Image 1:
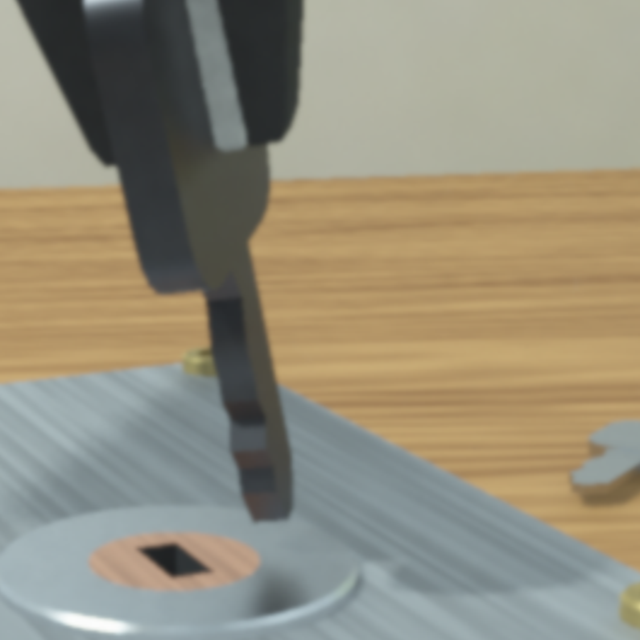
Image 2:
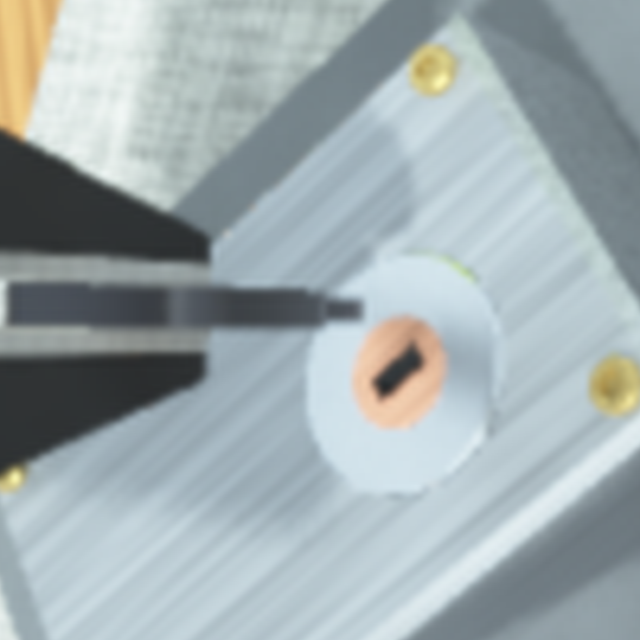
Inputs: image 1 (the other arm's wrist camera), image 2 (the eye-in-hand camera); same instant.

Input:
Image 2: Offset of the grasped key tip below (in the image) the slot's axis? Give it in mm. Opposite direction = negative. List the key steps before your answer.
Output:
Tip at [356, 311], slot at [398, 372]
Gap along the axis ≈ 2.4 mm
Pushed straight in, it lands at [370, 314]
Its miss has a component of 49.7 px toward the top of the picture
Scale that way ≈ 9.32 px/mm
Offset = 49.7 / 9.32 = 5.3 mm
Final answer: -5.3
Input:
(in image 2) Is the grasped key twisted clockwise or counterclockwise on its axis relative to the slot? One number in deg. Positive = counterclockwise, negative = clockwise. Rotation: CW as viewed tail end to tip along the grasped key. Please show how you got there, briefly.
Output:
Across its tip, its midline runs from [355, 323] to [356, 298]
Matched to the slot, that would run from [362, 320] to [349, 301]
So it's rolled about 39° clockwise
Final answer: -39
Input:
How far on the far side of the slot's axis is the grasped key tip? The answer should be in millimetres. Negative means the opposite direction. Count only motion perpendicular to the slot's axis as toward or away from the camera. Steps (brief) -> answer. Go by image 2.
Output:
Image 2: tip at [356, 311], slot at [398, 372]
Image 1: tip at [273, 515], slot at [173, 560]
Let g be the gap along the axis, d the offset away from image 2's camera, and s the offset downward in image 2
s ≈ -5.3 mm
In image 2 it looks 5.8 mm out along the axis: 0.64 g + 0.77 d + 0.02 s = 5.8
In image 1 it looks 3.2 mm out along the axis: 0.94 g + 0.31 d + 0.15 s = 3.2
Solving: g = 2.4 mm, d = 5.7 mm
Final answer: 5.7
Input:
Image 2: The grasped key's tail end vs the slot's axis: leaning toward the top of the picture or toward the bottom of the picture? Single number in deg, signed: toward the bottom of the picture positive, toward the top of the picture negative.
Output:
7
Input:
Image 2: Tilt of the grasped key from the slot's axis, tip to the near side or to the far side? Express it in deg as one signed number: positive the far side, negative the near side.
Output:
12
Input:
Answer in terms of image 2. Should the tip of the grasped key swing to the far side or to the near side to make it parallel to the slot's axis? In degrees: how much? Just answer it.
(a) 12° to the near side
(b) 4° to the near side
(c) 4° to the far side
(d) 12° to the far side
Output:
a
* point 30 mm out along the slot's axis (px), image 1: [170, 140]
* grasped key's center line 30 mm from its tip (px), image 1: [190, 117]
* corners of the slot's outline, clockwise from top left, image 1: [134, 548], [176, 542], [215, 572], [171, 579]
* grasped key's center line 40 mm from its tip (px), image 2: [105, 305]
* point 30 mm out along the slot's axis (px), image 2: [186, 327]
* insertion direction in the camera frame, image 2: [0.46, 0.20, 0.86]
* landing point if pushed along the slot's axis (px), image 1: [273, 546]
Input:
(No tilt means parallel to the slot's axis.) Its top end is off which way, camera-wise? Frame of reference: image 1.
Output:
Toward the camera.
